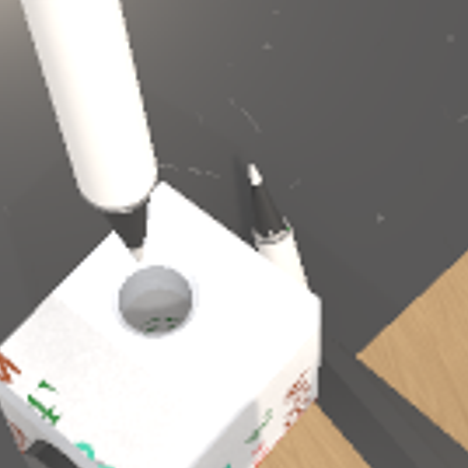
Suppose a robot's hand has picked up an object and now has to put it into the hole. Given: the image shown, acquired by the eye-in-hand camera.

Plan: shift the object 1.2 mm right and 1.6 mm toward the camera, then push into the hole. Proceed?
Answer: Not yet. That move goes the wrong way. Shift the object 1.2 mm right and 1.6 mm away from the camera. Then guide it straight in.
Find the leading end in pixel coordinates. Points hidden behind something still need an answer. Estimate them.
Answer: [139, 258]
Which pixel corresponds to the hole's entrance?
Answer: [154, 296]
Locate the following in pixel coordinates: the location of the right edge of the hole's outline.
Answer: [191, 289]
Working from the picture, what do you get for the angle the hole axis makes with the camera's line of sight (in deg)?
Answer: 25 degrees
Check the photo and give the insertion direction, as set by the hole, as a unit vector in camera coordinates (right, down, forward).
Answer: [0.12, 0.55, 0.83]
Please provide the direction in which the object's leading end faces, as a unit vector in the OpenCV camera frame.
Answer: [0.16, 0.56, 0.81]
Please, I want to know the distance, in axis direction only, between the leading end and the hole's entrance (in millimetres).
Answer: 16.7 mm
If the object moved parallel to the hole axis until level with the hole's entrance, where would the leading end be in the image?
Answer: [148, 307]
